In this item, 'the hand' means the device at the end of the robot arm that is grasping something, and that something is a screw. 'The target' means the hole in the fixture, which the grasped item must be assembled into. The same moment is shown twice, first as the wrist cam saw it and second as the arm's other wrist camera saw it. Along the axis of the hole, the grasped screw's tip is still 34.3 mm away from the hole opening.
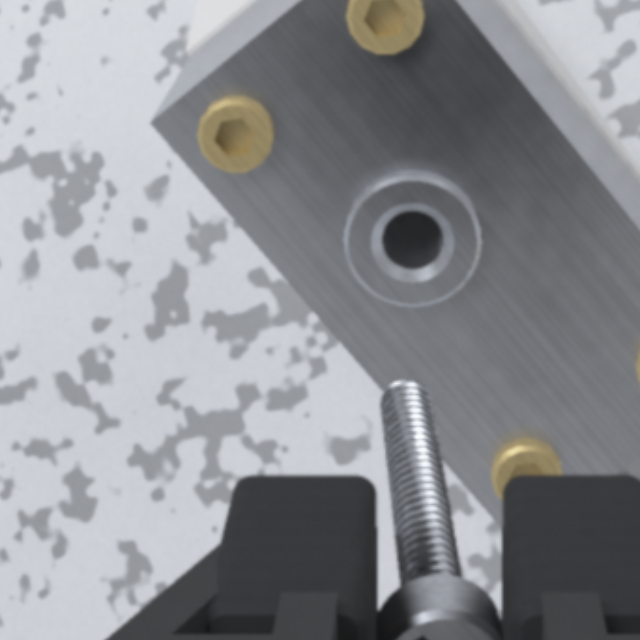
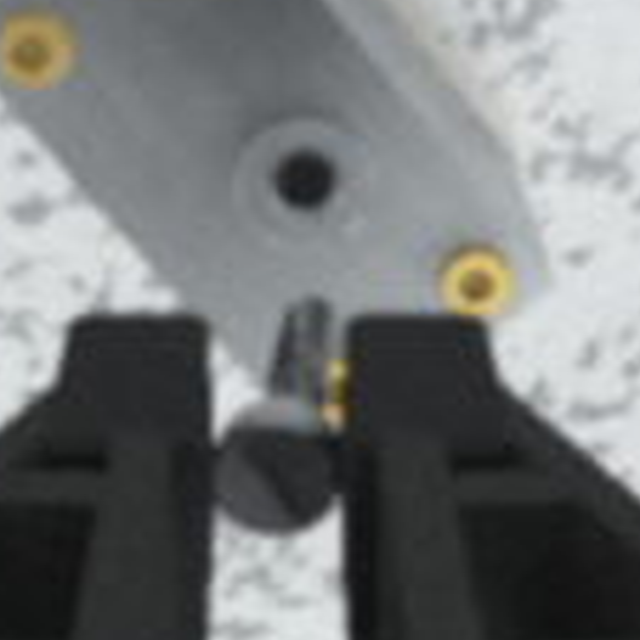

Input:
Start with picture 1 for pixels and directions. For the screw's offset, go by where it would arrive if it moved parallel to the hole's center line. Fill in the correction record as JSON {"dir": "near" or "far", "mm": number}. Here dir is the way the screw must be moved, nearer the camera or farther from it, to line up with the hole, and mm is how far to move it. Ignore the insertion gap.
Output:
{"dir": "near", "mm": 1.9}
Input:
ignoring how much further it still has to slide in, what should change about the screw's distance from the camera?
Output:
make it closer
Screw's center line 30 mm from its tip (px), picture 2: (278, 464)
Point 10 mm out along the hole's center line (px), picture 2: (306, 226)
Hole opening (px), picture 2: (305, 186)
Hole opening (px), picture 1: (412, 242)
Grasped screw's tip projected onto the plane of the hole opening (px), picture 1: (412, 263)
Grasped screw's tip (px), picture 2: (311, 320)
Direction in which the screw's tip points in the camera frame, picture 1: [-0.08, -0.44, 0.90]
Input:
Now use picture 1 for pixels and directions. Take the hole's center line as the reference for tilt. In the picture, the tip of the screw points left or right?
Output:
left
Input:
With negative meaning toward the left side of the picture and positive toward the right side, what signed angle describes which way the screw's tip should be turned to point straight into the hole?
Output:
+5°
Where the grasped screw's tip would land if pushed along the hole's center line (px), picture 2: (305, 165)
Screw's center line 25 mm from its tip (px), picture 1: (432, 593)
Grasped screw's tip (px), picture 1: (406, 401)
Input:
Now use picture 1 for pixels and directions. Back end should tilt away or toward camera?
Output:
toward
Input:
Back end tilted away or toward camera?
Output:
away
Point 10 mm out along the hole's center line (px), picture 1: (411, 276)
